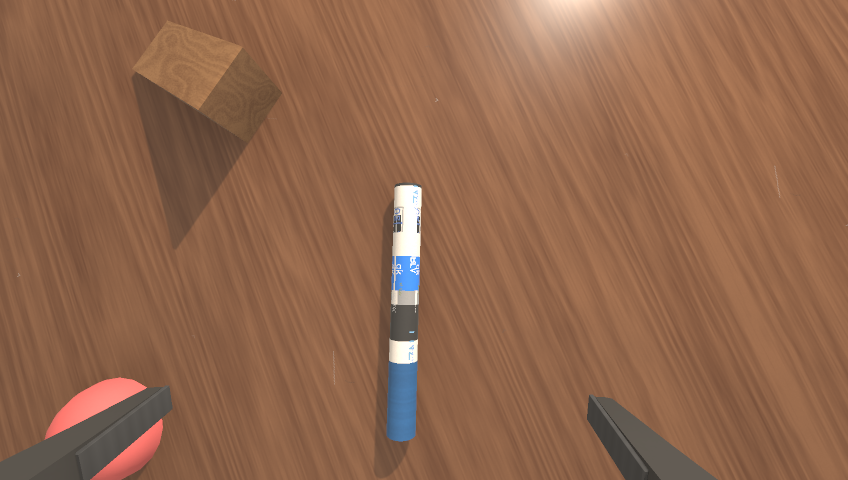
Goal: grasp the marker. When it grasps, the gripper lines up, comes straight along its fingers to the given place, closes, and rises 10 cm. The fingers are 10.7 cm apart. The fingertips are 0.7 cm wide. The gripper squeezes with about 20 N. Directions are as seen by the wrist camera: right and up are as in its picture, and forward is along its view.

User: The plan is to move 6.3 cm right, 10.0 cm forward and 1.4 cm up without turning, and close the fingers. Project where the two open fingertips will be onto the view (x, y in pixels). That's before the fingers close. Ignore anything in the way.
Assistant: (417, 288) and (611, 290)

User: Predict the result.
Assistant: A finger hits the marker on the way in.
